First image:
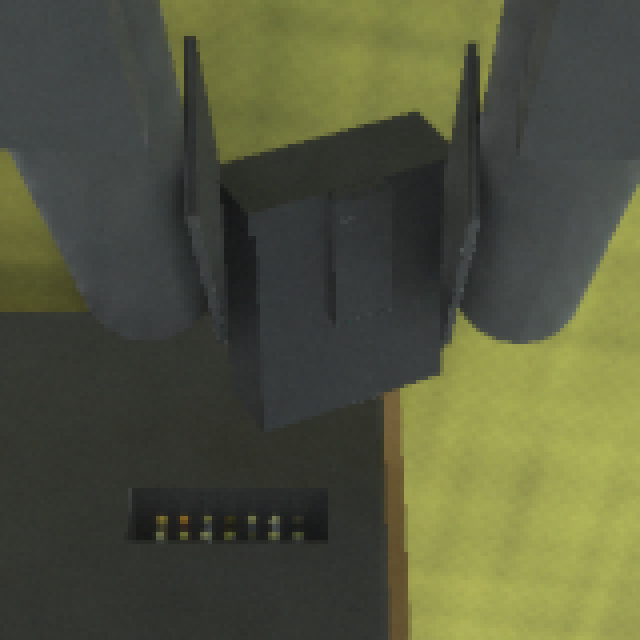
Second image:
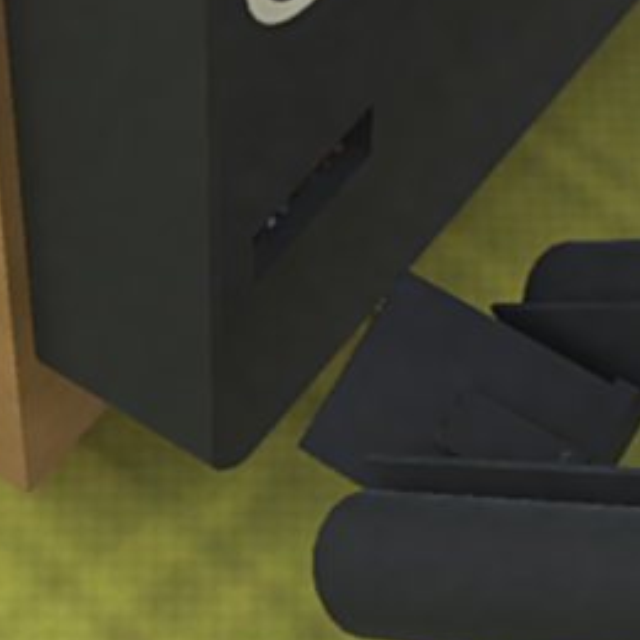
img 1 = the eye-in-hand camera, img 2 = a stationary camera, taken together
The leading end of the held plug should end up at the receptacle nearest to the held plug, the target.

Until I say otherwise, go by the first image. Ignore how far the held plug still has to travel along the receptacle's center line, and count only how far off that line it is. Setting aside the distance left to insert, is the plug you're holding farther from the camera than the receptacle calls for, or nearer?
Farther

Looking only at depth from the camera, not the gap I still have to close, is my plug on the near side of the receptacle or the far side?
It's on the far side.

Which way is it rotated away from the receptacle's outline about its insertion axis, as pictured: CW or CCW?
CCW

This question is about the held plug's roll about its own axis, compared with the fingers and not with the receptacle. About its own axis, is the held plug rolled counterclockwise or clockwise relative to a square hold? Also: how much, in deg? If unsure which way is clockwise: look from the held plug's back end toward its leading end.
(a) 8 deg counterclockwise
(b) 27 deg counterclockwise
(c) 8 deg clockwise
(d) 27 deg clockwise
b

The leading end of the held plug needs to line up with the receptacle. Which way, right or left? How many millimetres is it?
9.8 mm left

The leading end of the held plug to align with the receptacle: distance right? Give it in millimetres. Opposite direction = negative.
-9.8
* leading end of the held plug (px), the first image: (337, 383)
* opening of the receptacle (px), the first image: (228, 514)
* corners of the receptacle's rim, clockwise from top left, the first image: (131, 487), (327, 488), (327, 541), (126, 541)
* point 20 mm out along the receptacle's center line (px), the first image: (217, 332)
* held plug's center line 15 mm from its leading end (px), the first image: (336, 236)
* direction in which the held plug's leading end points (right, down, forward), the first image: [-0.06, 0.66, 0.75]
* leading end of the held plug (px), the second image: (358, 364)
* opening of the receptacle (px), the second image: (314, 193)
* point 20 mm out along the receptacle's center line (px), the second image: (515, 306)
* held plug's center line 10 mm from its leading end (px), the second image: (460, 423)
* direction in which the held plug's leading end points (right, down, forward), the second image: [-0.81, -0.45, 0.38]
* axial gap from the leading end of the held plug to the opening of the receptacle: 11.2 mm
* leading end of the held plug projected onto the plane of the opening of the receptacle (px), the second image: (247, 299)
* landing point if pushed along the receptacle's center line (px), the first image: (337, 481)
